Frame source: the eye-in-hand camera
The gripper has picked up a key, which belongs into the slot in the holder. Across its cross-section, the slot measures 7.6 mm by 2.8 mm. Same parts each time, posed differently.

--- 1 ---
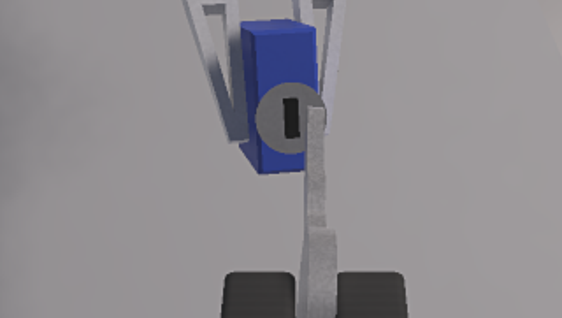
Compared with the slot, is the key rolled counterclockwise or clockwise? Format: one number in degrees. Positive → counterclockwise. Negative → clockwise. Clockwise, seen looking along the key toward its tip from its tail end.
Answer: -5.3
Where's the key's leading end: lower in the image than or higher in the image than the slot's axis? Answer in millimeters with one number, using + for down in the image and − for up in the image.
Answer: -4.3

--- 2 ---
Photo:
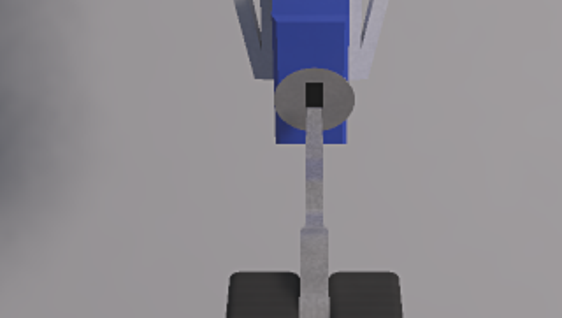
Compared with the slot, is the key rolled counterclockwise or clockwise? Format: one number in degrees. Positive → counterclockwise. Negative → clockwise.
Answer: 0.0
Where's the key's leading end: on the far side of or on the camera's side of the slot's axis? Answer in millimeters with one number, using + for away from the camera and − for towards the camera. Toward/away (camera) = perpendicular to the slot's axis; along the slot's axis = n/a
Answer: 0.0
